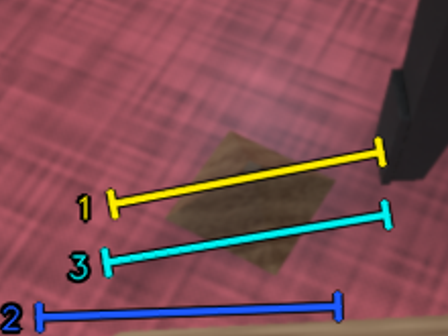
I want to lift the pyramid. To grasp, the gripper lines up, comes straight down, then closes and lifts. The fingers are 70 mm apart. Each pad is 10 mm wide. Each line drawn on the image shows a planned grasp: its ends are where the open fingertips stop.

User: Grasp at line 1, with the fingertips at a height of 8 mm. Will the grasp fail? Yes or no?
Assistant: Yes
